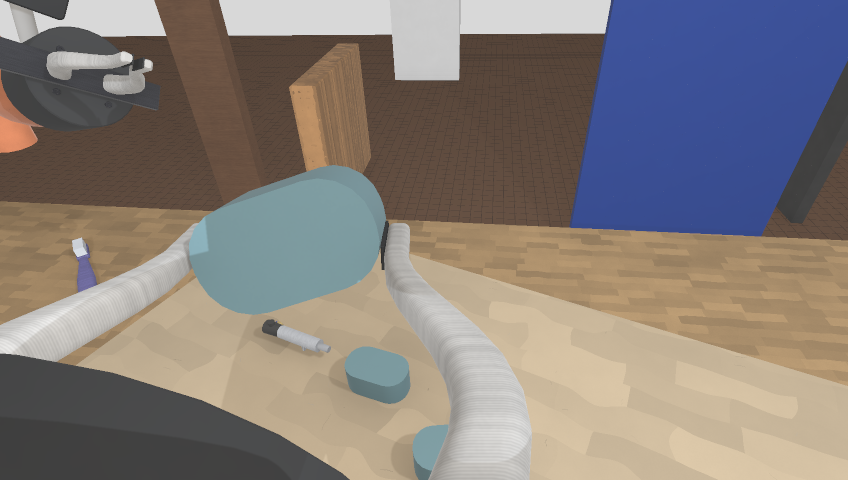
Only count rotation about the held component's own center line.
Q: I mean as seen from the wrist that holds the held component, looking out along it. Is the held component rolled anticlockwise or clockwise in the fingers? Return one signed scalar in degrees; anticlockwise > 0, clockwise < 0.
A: +18
